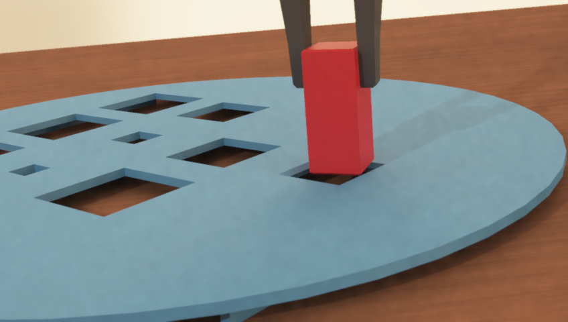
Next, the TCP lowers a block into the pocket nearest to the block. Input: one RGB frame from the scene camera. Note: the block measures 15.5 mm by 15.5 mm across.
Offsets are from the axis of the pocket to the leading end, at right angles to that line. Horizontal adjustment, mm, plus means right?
-3 mm
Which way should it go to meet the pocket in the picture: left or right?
Left
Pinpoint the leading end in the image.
(342, 167)
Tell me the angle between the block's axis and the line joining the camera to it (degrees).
73 deg
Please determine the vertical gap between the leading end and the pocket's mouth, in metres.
0.000 m
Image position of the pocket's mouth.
(331, 169)
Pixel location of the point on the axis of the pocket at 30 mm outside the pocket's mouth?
(325, 69)
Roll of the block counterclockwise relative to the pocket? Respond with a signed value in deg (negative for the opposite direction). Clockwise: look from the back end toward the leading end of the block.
20
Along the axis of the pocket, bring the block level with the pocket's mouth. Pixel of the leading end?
(342, 168)
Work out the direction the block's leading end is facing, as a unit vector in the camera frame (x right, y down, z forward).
[0.08, 0.96, 0.27]
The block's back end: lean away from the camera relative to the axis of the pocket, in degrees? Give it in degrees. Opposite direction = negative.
0
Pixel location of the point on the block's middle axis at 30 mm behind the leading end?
(336, 67)
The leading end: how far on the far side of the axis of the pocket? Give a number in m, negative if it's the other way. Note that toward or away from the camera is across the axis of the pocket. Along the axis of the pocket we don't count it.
0.001
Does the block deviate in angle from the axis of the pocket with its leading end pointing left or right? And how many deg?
0 deg
